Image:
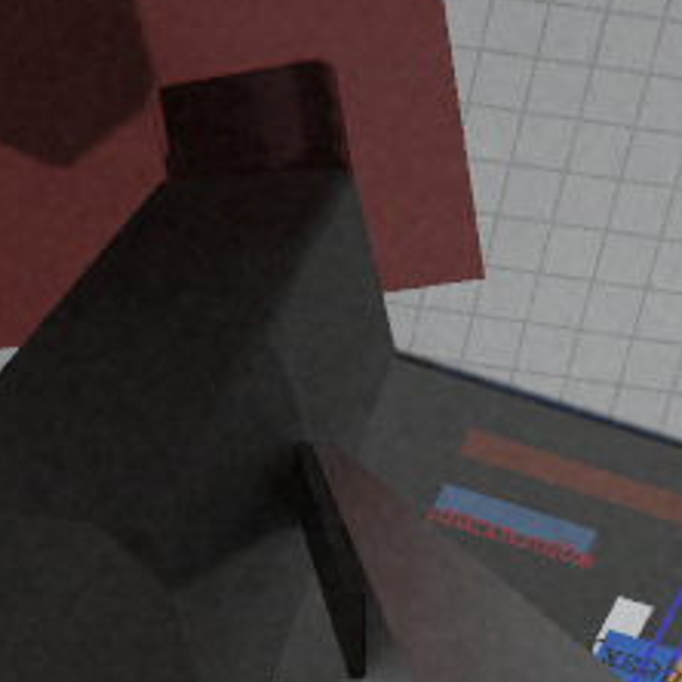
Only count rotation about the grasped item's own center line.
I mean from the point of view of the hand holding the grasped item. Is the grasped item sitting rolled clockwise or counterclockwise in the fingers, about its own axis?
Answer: Counterclockwise

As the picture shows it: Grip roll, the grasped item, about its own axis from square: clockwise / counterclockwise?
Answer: Counterclockwise
